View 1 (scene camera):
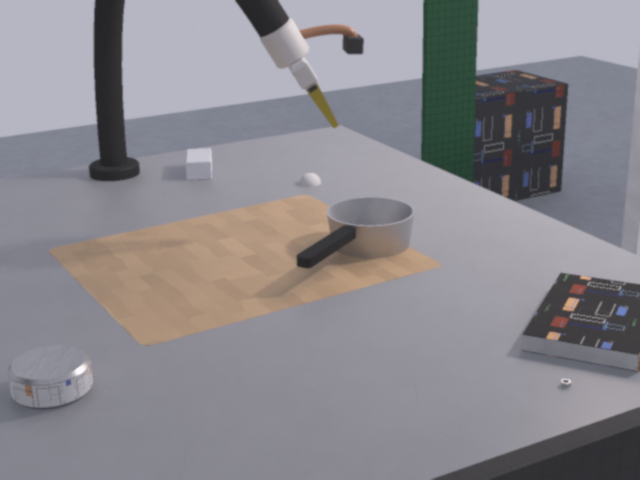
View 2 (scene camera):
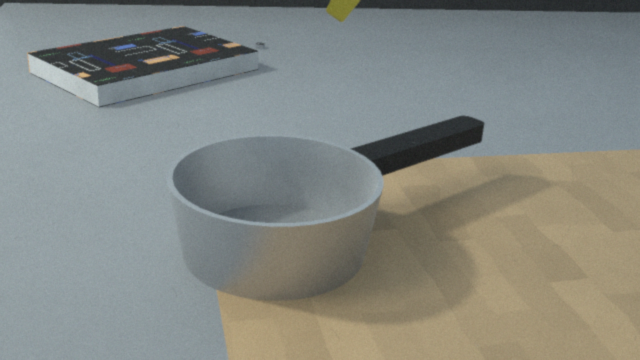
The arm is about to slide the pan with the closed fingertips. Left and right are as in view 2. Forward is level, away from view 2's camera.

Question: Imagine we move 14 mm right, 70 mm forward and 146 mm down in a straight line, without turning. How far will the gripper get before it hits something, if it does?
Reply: About 146 mm
